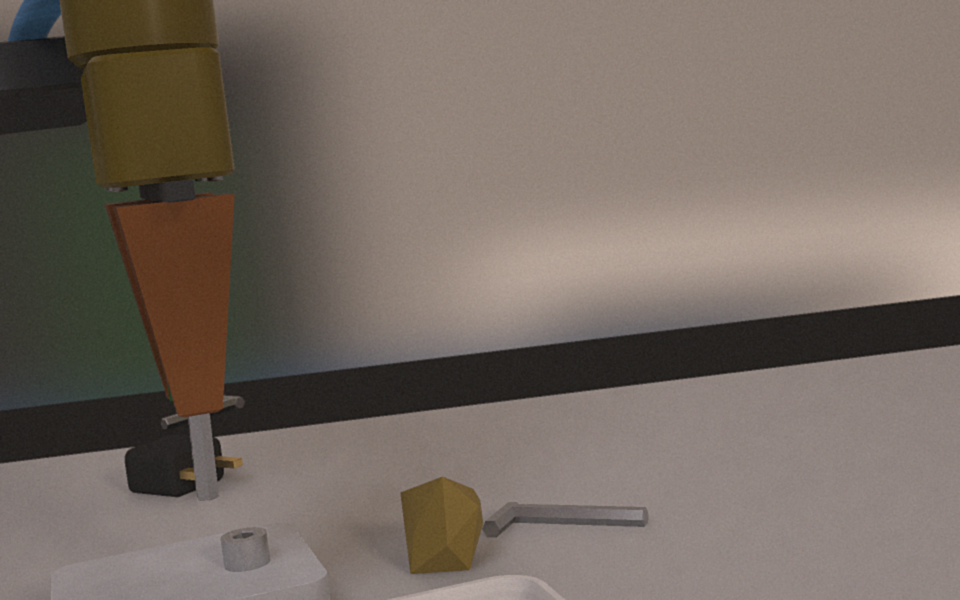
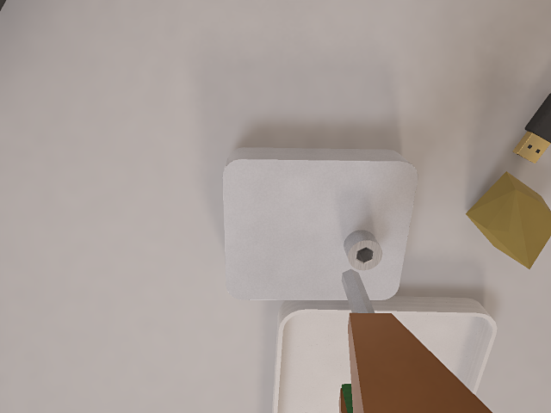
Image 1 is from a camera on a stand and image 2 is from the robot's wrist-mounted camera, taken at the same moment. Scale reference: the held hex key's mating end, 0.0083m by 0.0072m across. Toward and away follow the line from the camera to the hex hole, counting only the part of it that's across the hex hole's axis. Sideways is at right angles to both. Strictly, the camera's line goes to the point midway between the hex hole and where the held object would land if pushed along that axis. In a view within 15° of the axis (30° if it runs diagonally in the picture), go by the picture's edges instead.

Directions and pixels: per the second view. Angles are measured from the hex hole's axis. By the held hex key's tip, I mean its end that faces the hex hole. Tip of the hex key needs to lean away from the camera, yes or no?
Yes
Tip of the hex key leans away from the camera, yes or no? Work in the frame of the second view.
No
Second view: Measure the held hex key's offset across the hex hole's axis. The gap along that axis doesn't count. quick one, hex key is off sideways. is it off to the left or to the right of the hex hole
to the left
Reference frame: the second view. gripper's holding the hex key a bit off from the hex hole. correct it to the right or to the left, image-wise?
to the right
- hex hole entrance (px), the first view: [243, 534]
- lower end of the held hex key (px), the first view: [208, 497]
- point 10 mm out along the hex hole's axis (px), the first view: [239, 508]
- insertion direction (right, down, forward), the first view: [0.11, 0.99, 0.13]
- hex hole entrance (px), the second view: [365, 255]
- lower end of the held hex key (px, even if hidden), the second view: [349, 276]
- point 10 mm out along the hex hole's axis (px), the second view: [370, 266]
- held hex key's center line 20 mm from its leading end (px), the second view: [360, 306]
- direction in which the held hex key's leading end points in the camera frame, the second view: [-0.04, -0.43, 0.90]
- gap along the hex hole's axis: 16.2 mm
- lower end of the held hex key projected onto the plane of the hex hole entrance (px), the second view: [342, 257]
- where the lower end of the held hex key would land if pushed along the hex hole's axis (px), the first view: [214, 541]
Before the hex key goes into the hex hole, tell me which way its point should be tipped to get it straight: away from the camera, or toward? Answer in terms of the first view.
Toward
